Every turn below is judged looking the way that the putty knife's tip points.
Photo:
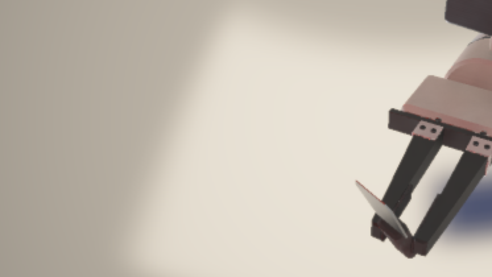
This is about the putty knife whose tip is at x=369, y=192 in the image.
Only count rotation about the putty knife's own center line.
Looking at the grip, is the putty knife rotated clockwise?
no
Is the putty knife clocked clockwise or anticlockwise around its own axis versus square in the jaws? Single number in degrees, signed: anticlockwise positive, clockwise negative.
+19
